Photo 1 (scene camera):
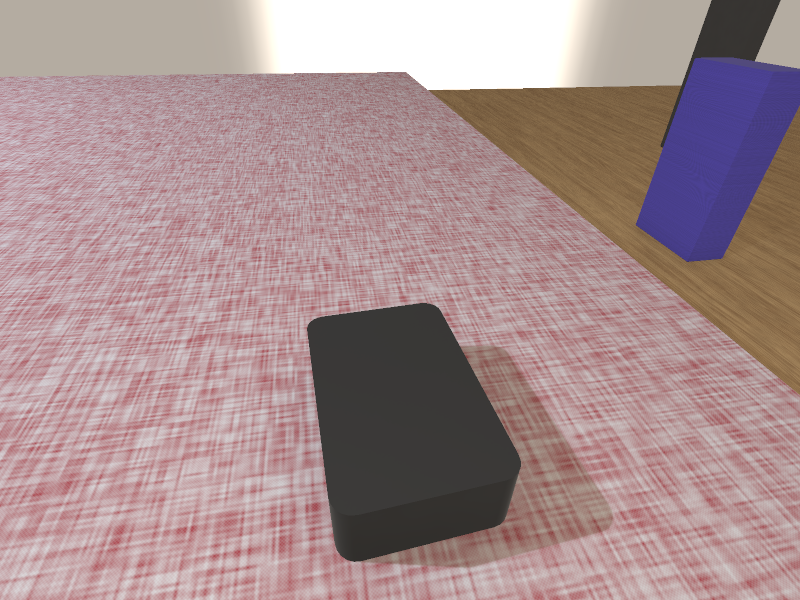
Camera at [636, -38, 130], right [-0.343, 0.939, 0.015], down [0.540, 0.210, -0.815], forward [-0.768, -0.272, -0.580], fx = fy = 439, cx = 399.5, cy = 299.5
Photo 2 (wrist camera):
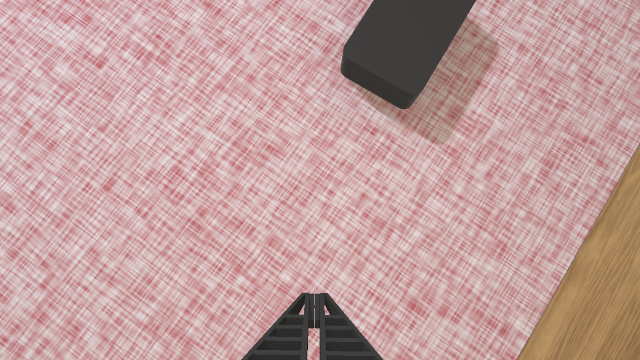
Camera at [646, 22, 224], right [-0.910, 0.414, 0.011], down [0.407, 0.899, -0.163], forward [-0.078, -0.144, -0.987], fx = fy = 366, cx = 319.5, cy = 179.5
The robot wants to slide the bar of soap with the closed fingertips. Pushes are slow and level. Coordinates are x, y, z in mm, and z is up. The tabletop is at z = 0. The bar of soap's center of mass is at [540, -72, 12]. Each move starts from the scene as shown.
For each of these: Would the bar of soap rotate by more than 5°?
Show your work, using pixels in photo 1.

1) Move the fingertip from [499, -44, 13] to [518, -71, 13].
Center of mass: [396, 407]
Path: [498, 350] to [420, 363]
Looking along the push, its line passes 18 mm right of the center of mass.
Pushing on the right turns it counterclockwise.
Answer: Yes

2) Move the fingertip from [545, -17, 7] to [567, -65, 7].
Center of mass: [396, 407]
Path: [559, 479] to [389, 489]
Looking along the push, its line passes 27 mm left of the center of mass.
Pushing on the left turns it clockwise.
Answer: Yes
